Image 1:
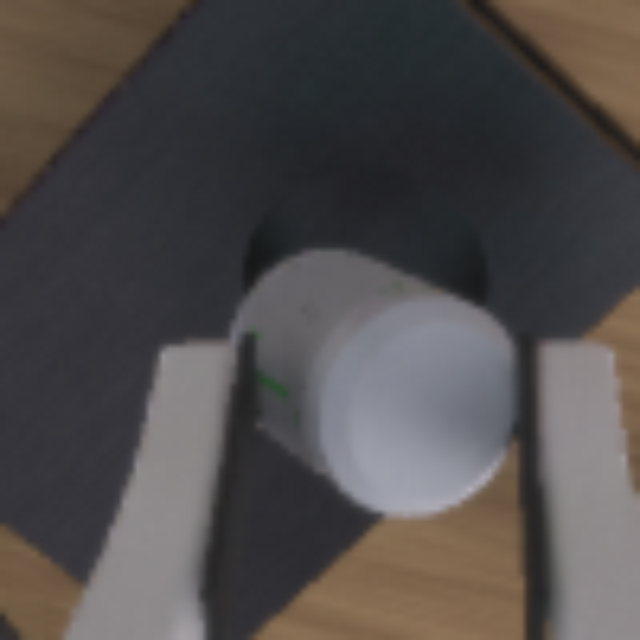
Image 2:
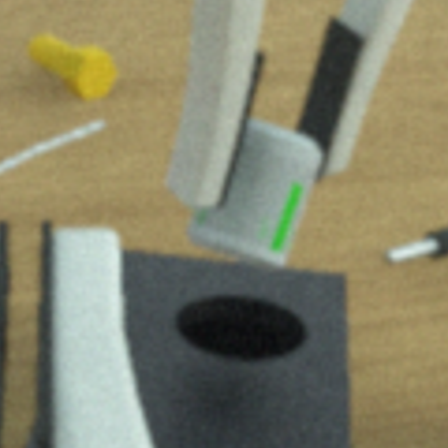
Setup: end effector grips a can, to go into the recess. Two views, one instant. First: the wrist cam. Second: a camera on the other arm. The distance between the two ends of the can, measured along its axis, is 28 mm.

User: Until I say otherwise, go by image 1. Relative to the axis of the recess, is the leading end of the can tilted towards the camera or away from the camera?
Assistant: away
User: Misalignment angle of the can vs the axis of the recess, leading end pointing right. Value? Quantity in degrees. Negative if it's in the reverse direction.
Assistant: -26
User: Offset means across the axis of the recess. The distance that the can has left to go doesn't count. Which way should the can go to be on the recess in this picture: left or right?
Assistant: right
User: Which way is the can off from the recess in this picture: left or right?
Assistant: left
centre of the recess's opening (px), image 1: (364, 285)
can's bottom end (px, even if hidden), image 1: (315, 343)
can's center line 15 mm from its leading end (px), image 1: (374, 378)
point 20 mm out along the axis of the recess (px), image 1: (356, 358)
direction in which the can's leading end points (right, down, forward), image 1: [-0.46, -0.25, 0.85]
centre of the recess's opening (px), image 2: (241, 326)
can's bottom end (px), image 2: (231, 258)
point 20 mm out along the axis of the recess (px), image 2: (250, 243)
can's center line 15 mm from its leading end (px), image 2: (255, 189)
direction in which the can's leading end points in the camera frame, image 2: [-0.33, 0.94, 0.05]
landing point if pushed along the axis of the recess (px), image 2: (223, 331)
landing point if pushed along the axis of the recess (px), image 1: (326, 281)
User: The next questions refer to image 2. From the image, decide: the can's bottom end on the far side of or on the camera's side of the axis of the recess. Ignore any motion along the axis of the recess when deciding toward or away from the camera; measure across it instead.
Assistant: camera's side
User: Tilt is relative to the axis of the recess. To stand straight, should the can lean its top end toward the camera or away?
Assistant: toward
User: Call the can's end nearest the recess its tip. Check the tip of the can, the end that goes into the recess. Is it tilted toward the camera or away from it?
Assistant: Toward the camera
